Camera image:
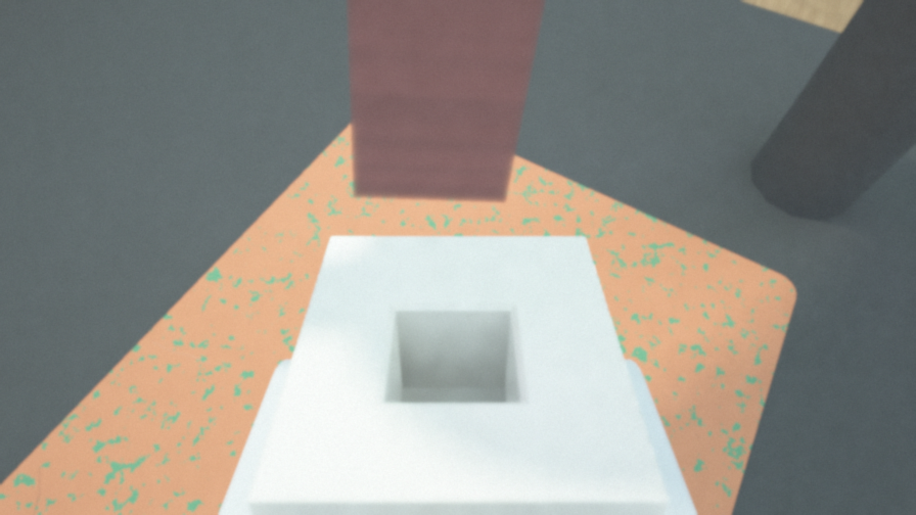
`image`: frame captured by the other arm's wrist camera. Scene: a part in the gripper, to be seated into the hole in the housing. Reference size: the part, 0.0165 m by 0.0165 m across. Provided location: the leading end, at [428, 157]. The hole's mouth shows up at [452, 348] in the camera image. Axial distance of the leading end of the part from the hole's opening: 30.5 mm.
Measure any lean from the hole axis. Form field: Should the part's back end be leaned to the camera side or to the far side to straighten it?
The back end should be leaned 7° to the far side.
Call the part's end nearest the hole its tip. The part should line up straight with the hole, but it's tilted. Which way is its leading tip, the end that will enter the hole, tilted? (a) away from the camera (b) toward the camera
a
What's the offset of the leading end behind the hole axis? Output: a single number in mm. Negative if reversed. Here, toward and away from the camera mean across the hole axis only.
1.8
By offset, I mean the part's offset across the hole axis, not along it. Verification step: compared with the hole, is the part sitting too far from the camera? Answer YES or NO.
YES
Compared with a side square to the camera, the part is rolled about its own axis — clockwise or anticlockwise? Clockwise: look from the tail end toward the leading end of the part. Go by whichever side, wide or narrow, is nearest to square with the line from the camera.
anticlockwise
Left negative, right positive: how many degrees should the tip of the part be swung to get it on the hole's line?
5°
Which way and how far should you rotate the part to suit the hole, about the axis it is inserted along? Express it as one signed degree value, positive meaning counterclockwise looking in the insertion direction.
-4°
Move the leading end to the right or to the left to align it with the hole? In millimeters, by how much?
2.7 mm right
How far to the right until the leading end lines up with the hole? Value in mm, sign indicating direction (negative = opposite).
2.7
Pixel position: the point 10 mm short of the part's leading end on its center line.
[434, 78]
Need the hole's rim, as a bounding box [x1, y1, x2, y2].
[382, 306, 521, 398]
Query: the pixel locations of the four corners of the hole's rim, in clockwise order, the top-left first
[395, 306], [511, 306], [521, 398], [382, 398]
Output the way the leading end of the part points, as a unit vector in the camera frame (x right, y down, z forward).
[-0.10, 0.73, 0.68]
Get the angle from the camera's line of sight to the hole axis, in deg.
44
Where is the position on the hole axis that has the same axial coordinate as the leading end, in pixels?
[451, 163]
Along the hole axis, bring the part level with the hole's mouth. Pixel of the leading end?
[434, 340]
